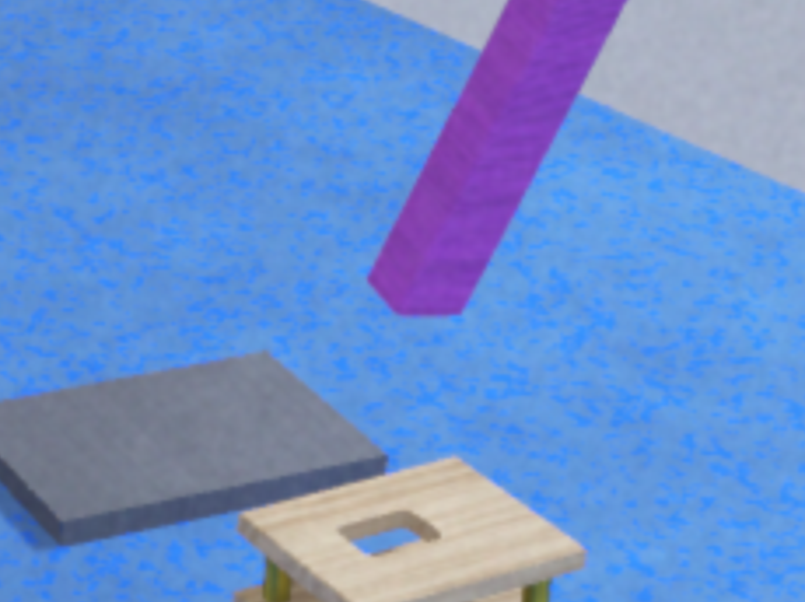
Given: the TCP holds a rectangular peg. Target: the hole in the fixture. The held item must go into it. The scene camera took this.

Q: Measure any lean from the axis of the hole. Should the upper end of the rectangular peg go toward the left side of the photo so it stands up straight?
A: Yes
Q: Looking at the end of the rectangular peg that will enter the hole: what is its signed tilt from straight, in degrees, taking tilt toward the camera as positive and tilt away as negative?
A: -4°
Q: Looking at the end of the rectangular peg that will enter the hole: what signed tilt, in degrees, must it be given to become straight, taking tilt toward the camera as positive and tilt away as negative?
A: 4°
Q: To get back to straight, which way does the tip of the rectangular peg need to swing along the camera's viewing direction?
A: Toward the camera
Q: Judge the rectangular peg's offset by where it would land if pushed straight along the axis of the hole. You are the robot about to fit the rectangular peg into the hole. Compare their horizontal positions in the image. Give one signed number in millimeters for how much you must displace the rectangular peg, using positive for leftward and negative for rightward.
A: +0.9 mm
